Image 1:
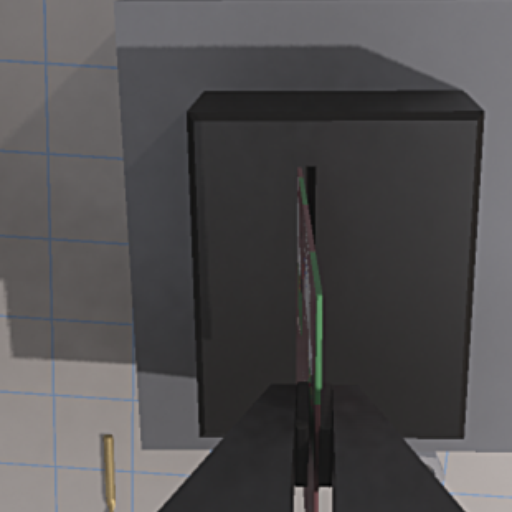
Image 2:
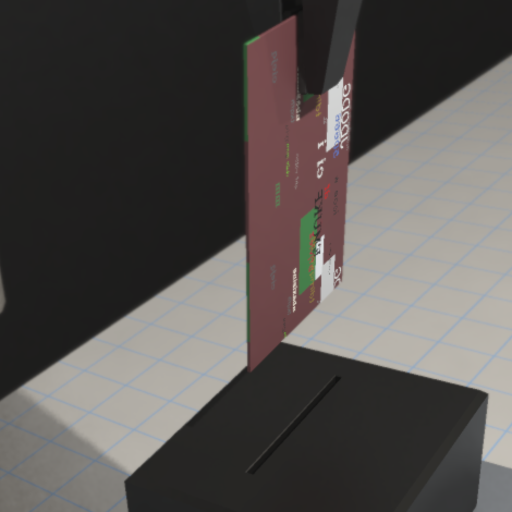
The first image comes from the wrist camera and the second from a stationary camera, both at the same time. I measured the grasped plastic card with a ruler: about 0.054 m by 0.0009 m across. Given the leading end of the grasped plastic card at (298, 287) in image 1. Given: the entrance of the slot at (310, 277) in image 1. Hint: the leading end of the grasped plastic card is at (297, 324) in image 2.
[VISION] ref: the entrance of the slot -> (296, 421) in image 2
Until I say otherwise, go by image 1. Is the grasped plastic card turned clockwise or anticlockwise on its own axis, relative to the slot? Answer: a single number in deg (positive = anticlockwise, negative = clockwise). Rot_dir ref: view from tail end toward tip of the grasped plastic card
0
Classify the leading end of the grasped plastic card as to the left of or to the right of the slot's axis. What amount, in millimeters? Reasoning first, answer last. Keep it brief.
Tip at (298, 287), slot at (310, 277)
Gap along the axis ≈ 28.9 mm
Pushed straight in, it lands at (300, 254)
Its miss has a component of 10.7 px to the left
Scale that way ≈ 3.99 px/mm
Offset = 10.7 / 3.99 = 2.7 mm
Answer: left, 2.7 mm
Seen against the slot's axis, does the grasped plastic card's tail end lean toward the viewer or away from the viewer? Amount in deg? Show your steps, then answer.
If it were straight, the grasped plastic card would be seen about 16° from end-on
It's seen about 18° from end-on
Its tail end leans 18 - 16 = 2° away from the viewer, so its tip points toward the viewer
Answer: away, 2°
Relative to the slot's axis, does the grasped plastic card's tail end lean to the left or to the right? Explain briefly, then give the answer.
Tip at (298, 287)
50 mm back along its center line: (307, 372)
If it were straight, that would be at (293, 364)
The difference has a component of 14.1 px to the right
At about 5.44 px/mm, that's 14.1 / 5.44 = 2.6 mm
Its tail end leans asin(2.6 / 50) = 3° that way, so its tip points to the left
Answer: right
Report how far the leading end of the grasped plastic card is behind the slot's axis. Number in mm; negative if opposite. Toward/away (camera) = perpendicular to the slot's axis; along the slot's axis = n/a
-5.7
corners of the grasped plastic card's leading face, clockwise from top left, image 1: (297, 174), (301, 174), (299, 391), (296, 391)
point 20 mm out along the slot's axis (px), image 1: (309, 300)
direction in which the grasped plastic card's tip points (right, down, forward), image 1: [-0.02, -0.41, 0.91]
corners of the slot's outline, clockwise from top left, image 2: (335, 375), (341, 377), (253, 473), (247, 470)
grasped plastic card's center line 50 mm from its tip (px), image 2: (301, 156)
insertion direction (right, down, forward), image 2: [0.12, 0.84, 0.52]
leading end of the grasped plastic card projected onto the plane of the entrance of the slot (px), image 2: (298, 409)
